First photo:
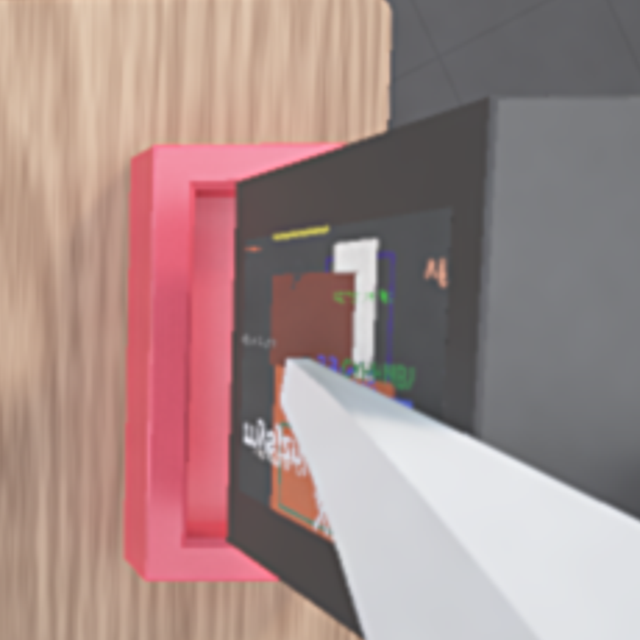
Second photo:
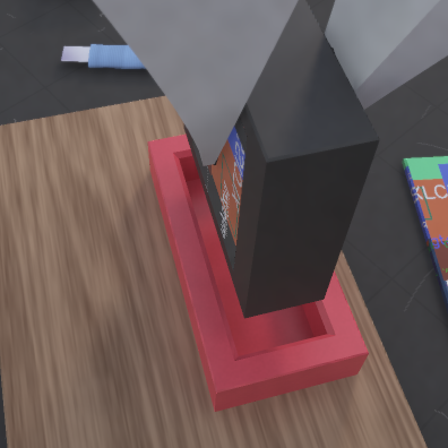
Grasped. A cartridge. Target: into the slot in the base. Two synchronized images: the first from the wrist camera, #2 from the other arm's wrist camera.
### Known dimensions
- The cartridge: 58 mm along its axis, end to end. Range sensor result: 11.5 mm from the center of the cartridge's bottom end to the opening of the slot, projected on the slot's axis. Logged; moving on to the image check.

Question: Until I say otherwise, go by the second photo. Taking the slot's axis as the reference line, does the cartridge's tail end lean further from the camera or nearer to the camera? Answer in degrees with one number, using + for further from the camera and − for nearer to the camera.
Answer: 0.0
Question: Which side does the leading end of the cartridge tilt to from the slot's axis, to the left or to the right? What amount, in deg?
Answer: 0.0°
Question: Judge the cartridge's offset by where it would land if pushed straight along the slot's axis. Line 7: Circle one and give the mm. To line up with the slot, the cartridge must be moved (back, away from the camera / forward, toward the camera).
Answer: Forward, toward the camera, 1 mm
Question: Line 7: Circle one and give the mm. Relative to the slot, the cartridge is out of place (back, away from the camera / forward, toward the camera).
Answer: Back, away from the camera, 1 mm
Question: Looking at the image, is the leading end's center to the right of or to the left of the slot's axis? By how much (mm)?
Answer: Left, 1 mm
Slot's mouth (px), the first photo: (259, 367)
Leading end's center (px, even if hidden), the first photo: (290, 363)
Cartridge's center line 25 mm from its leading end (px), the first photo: (380, 378)
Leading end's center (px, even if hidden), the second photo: (247, 207)
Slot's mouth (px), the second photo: (247, 236)
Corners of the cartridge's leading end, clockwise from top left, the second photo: (185, 129), (249, 117), (321, 299), (245, 317)
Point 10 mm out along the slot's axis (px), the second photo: (249, 215)
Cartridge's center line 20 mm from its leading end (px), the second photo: (253, 157)
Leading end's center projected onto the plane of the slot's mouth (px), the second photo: (245, 231)
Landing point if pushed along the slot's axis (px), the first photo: (258, 358)
